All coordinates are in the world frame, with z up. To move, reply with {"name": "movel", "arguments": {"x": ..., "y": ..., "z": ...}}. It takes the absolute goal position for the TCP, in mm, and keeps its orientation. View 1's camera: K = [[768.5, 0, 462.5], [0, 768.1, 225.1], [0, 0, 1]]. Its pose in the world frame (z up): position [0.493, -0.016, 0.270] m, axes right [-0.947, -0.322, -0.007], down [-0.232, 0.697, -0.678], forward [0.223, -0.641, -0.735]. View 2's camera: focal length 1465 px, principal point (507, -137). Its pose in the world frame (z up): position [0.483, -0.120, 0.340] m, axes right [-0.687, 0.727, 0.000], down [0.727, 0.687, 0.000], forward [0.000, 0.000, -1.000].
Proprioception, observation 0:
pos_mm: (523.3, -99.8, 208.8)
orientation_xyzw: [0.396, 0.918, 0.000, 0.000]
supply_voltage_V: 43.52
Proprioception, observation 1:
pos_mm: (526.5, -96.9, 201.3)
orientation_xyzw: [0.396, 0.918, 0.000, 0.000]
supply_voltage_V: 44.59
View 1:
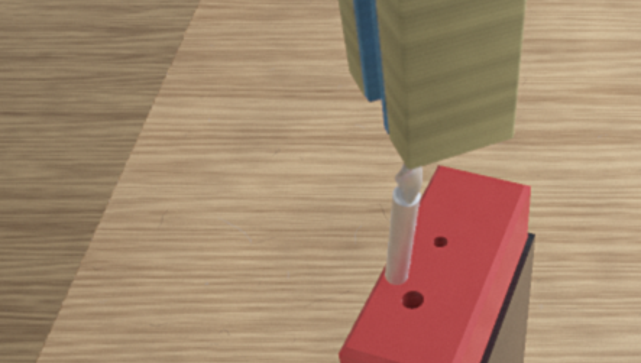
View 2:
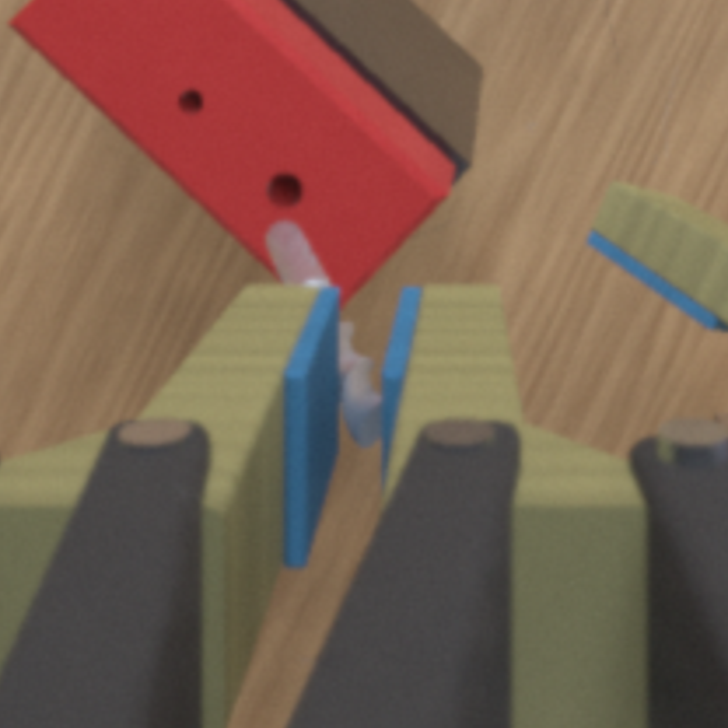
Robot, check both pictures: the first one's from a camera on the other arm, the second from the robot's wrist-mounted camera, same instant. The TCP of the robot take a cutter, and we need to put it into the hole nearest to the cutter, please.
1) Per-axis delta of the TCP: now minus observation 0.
(3.2, 2.9, -7.5)
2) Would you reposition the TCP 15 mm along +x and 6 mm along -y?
{"name": "movel", "arguments": {"x": 541.5, "y": -102.9, "z": 201.3}}
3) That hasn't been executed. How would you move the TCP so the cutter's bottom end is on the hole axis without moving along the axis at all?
{"name": "movel", "arguments": {"x": 525.1, "y": -100.6, "z": 201.3}}
